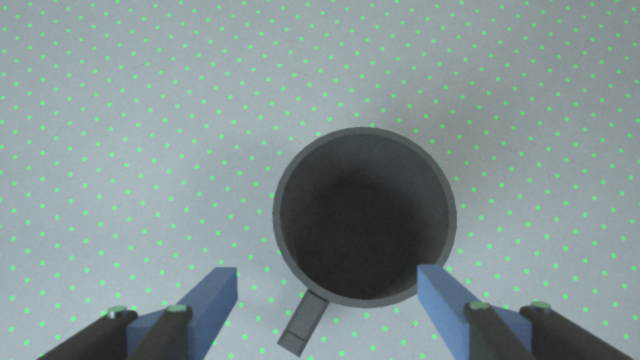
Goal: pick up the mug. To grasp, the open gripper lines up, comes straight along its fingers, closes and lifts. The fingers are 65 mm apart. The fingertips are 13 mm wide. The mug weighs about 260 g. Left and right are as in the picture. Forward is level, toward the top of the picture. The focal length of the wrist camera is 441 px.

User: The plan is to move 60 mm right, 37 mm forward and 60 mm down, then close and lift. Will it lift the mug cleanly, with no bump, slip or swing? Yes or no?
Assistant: Yes
